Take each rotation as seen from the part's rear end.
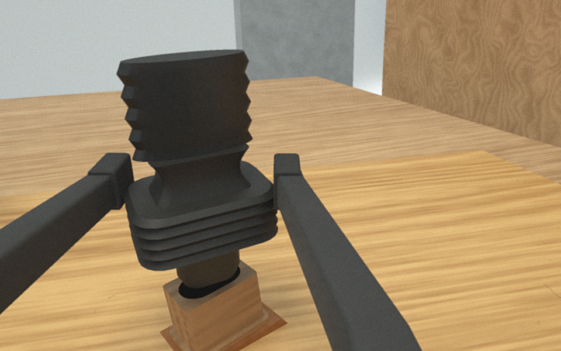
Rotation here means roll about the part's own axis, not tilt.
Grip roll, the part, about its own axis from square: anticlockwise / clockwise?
anticlockwise
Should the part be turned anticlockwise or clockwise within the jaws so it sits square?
clockwise
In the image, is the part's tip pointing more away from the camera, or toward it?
away
